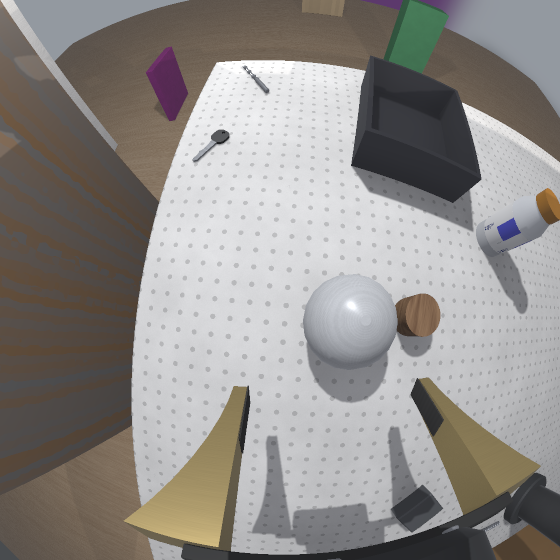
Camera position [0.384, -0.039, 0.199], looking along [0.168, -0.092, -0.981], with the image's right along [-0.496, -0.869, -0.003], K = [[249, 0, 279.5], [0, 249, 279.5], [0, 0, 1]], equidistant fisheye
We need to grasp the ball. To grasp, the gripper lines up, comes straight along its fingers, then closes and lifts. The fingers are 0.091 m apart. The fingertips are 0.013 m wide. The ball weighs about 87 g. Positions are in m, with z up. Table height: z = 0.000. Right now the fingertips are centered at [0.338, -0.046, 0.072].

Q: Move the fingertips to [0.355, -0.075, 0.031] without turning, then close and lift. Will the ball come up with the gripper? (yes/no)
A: yes

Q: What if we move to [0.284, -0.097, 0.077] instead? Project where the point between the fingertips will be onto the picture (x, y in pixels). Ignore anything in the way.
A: [449, 414]

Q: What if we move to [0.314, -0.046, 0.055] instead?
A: [349, 418]

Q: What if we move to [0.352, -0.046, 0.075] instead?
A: [326, 376]

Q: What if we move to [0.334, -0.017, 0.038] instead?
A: [289, 408]

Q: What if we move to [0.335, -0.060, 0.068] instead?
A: [359, 383]

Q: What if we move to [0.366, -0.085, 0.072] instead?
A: [373, 312]

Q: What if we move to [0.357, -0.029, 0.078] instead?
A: [291, 384]
